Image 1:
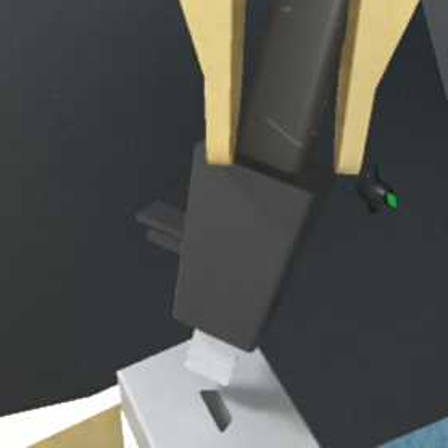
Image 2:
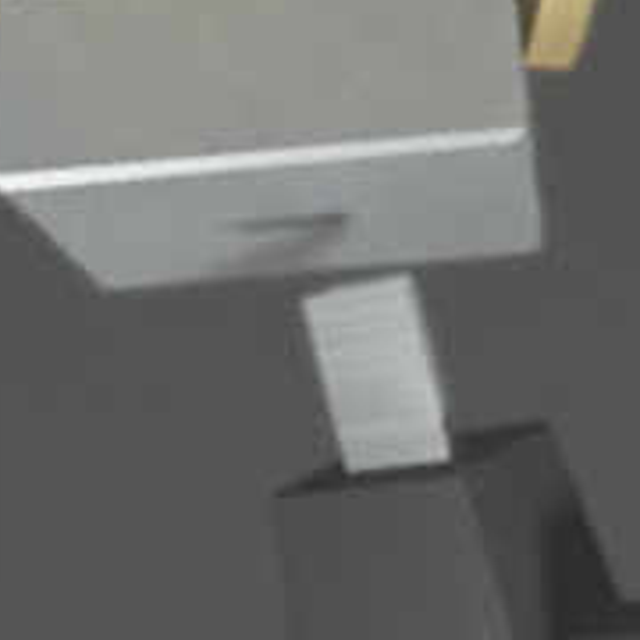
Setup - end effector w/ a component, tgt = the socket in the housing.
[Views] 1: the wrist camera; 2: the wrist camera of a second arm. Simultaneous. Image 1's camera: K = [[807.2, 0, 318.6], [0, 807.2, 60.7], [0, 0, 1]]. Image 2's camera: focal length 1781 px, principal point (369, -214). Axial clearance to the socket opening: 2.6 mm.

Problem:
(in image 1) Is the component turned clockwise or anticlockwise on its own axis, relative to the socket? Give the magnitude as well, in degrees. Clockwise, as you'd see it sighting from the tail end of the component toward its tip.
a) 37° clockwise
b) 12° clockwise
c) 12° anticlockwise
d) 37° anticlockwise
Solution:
d
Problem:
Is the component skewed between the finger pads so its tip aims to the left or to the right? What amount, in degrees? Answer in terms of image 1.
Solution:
left, 11°
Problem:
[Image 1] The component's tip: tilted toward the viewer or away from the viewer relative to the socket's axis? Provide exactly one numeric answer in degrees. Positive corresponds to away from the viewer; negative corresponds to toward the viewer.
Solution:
-19
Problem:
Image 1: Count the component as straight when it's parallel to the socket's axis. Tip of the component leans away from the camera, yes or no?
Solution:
No
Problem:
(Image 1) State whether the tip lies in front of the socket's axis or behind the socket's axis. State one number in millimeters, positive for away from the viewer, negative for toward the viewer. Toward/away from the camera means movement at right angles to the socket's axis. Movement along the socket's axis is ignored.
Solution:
+2.6
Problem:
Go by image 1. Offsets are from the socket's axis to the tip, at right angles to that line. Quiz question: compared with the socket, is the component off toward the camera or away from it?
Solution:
Away from it
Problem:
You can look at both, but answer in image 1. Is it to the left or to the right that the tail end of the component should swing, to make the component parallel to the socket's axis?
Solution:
left
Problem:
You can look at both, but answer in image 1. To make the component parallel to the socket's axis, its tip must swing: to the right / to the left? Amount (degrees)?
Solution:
right, 13°
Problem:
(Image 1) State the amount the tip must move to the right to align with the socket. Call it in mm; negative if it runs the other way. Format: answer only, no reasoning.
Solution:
+0.9
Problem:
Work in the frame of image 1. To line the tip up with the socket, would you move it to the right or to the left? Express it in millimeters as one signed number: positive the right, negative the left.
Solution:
+0.9
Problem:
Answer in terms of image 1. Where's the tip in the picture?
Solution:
(208, 373)
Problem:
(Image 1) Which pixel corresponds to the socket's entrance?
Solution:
(217, 408)
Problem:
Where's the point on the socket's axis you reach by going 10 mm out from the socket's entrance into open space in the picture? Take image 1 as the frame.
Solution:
(217, 351)
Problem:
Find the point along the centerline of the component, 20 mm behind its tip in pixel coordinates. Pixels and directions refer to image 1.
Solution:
(253, 212)
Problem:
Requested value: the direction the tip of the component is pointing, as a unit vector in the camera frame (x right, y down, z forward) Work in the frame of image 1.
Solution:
[-0.27, 0.93, 0.24]
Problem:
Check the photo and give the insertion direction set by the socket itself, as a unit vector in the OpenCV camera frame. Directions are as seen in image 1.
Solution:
[-0.08, 0.82, 0.56]
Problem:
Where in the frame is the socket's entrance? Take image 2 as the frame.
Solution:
(289, 223)
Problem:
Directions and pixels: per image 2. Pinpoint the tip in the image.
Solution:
(362, 284)
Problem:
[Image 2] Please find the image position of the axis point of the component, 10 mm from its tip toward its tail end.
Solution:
(433, 545)
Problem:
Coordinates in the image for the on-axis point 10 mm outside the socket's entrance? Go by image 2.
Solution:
(298, 490)
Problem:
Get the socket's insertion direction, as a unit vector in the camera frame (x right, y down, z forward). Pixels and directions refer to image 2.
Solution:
[-0.06, -0.87, 0.49]
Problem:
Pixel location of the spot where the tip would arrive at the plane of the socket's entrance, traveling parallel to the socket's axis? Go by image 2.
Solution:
(358, 219)
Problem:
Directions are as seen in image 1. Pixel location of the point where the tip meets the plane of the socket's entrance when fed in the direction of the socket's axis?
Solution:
(208, 387)
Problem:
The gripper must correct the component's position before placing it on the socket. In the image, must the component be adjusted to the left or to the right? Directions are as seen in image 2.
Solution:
To the left
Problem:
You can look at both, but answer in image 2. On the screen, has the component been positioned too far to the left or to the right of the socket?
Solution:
It has been positioned too far to the right.
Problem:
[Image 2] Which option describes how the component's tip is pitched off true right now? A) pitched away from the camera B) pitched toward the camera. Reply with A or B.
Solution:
B
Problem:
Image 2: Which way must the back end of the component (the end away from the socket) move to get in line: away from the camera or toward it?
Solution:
Toward it
